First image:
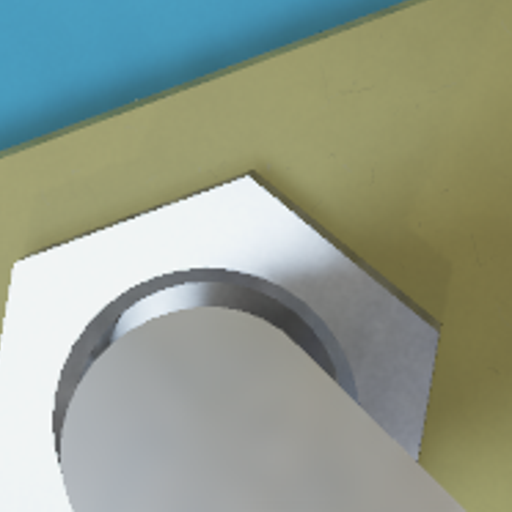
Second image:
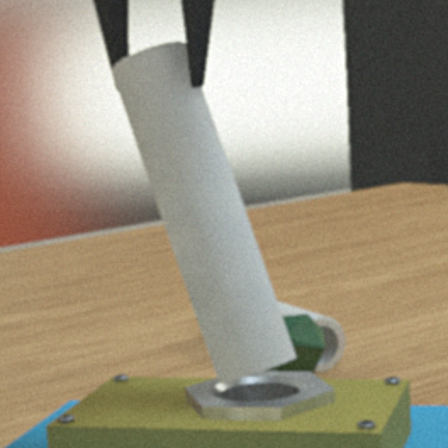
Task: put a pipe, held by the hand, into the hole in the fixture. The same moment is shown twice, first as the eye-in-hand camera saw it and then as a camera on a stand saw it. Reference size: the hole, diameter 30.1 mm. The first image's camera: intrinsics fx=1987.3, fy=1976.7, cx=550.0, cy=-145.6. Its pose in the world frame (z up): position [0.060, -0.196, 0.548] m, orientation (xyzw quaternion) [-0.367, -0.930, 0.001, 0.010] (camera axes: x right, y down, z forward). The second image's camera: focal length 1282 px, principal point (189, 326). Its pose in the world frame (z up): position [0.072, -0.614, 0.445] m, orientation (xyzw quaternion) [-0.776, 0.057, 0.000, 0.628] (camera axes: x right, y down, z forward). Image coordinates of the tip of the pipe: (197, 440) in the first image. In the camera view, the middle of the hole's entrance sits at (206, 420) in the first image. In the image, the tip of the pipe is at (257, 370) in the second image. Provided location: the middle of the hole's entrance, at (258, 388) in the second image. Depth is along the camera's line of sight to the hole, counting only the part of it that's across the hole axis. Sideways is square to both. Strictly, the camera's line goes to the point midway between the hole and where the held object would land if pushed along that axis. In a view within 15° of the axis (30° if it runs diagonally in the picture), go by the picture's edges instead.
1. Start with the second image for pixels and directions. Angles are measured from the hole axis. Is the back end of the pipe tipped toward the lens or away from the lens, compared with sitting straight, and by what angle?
Away from the lens, 11.6°

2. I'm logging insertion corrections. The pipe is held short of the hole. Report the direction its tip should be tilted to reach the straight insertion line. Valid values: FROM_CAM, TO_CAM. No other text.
FROM_CAM

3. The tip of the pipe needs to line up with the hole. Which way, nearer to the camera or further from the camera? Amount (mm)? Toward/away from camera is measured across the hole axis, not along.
0.4 mm nearer

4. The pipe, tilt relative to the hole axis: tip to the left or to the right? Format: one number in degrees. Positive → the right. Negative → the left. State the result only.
15.5

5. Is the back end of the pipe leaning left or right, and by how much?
Left, 15.5°
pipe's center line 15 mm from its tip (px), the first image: (224, 480)
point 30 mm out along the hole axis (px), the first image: (157, 506)
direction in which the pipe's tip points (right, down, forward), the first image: [-0.35, 0.01, 0.94]
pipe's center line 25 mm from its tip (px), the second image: (234, 304)
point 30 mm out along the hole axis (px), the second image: (253, 305)
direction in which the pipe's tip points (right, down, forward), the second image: [0.33, 0.94, 0.00]
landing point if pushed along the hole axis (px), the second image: (258, 387)
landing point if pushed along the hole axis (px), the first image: (206, 424)
